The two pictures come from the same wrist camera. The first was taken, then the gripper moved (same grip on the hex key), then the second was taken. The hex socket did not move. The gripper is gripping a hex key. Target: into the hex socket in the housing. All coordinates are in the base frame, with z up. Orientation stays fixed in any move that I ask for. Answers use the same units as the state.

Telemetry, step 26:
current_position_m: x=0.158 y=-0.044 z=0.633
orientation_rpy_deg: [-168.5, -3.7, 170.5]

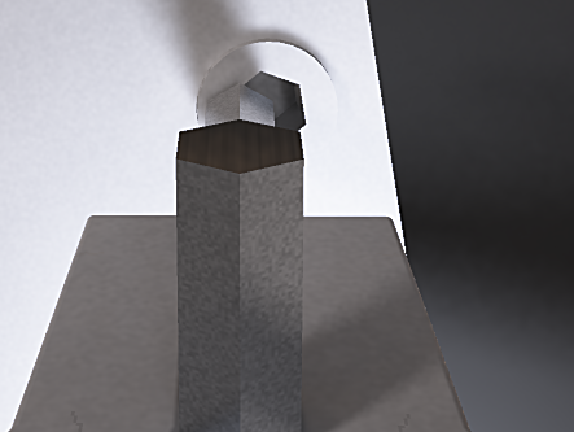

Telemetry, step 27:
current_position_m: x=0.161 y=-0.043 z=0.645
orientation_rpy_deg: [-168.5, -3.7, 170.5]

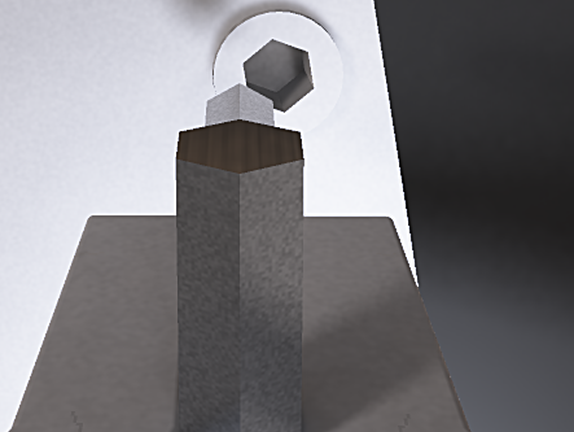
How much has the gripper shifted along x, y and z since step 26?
x=0.003 y=0.001 z=0.012
